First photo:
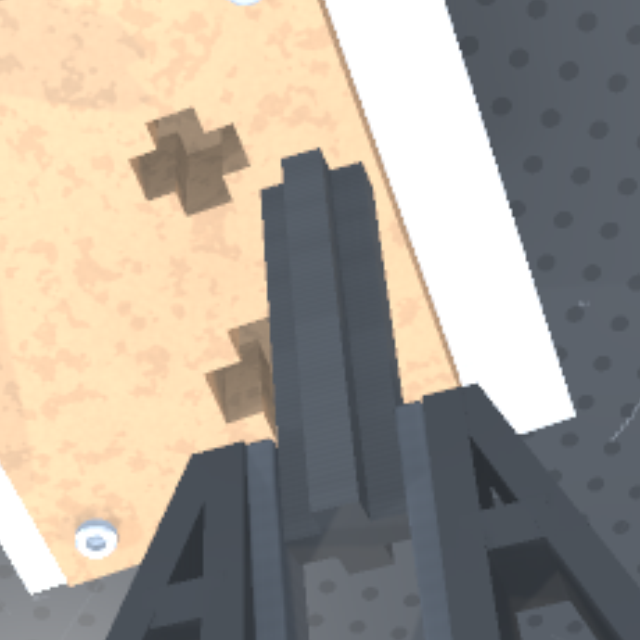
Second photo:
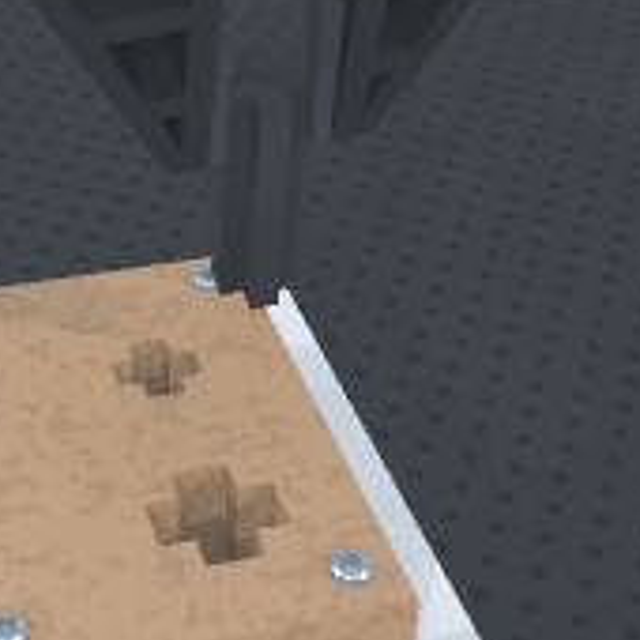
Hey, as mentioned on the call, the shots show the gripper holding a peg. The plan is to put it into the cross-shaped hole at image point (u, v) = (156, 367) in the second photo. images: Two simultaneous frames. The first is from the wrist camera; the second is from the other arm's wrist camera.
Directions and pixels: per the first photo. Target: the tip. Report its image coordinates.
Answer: [316, 188]
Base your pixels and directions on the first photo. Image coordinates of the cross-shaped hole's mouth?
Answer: [189, 162]
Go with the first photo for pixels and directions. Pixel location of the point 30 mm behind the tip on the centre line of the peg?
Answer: [347, 478]
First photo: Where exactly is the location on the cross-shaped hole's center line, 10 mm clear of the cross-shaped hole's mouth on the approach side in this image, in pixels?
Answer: [189, 210]
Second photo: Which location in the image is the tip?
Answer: [252, 276]
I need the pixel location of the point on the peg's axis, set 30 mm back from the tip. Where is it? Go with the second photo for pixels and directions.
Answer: [262, 112]
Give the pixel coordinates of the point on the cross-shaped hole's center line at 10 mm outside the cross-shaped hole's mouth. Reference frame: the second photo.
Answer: [156, 300]
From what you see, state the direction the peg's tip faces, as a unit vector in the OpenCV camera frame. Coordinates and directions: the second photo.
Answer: [0.02, 0.65, 0.76]
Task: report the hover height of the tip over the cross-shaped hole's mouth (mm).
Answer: 12.3 mm
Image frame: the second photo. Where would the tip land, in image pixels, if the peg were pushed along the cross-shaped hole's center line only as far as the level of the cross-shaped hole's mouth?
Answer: [249, 357]
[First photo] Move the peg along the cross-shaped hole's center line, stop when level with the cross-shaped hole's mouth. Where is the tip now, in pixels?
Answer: [307, 131]
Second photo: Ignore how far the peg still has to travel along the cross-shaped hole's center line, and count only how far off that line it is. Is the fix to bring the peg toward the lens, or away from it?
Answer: Toward the lens, 2.5 mm.
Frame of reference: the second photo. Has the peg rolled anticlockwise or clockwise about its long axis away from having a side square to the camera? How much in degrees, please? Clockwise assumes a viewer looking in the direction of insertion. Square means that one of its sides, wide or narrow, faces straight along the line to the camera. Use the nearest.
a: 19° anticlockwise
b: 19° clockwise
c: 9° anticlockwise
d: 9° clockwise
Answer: a
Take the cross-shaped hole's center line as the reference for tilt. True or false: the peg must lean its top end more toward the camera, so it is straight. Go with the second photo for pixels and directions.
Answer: False
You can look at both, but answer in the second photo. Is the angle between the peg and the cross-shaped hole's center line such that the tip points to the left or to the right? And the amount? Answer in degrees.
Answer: 0°
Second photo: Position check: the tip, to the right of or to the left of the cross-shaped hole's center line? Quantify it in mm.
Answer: Right, 11.3 mm
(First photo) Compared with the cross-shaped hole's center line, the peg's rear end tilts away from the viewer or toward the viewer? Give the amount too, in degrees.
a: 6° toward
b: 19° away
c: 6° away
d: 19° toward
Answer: b
